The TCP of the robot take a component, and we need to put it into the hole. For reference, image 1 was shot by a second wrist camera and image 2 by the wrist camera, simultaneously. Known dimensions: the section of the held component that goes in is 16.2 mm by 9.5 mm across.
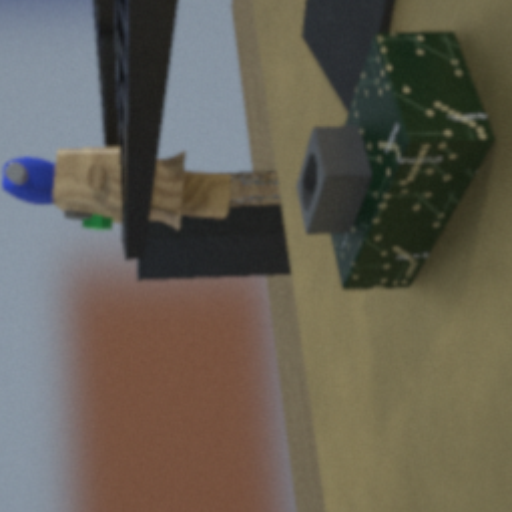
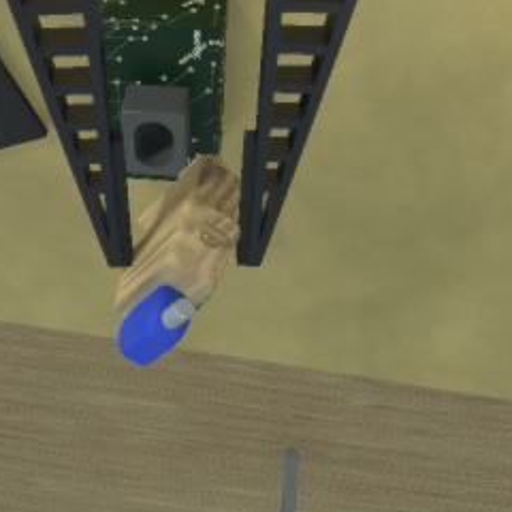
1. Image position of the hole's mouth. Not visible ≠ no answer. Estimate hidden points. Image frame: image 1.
(309, 182)

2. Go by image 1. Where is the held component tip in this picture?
(227, 196)

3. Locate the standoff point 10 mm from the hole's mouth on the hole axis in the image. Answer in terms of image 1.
(271, 183)

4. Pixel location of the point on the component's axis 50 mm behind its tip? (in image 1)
(18, 180)

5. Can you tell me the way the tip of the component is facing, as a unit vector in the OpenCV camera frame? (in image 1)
[1.00, 0.08, -0.05]

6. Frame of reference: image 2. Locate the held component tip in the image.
(204, 174)

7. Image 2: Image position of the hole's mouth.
(153, 145)

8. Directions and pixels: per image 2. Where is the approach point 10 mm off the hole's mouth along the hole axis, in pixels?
(149, 170)

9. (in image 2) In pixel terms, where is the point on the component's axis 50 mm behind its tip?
(148, 341)

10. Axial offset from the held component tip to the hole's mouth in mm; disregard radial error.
25 mm

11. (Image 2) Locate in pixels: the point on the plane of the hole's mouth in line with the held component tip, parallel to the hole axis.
(213, 107)

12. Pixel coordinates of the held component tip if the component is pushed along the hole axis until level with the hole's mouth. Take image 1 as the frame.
(333, 192)

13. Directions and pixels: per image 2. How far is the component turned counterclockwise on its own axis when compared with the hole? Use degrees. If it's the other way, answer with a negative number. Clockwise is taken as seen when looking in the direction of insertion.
-32

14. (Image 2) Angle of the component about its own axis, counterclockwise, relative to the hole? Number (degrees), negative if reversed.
-32

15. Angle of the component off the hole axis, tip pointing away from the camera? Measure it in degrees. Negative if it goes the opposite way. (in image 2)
-1

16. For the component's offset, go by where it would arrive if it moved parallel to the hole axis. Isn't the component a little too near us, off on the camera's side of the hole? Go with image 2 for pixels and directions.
Yes

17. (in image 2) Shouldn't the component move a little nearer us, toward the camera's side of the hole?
No

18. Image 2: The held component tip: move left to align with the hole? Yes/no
Yes

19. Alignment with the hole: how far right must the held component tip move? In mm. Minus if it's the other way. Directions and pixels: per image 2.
-14

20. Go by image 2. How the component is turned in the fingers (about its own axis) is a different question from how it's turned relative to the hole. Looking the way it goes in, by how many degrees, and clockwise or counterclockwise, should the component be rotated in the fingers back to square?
It should be rotated 32° counterclockwise back to square.

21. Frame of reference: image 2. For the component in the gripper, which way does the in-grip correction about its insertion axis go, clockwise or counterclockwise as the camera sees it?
counterclockwise

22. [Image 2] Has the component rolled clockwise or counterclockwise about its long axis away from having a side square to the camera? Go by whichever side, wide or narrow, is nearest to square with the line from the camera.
Clockwise

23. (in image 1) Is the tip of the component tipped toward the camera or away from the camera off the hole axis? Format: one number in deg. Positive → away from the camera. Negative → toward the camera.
-5

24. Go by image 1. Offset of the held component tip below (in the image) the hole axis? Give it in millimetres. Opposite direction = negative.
3

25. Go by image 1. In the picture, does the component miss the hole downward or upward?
It misses downward in the picture.
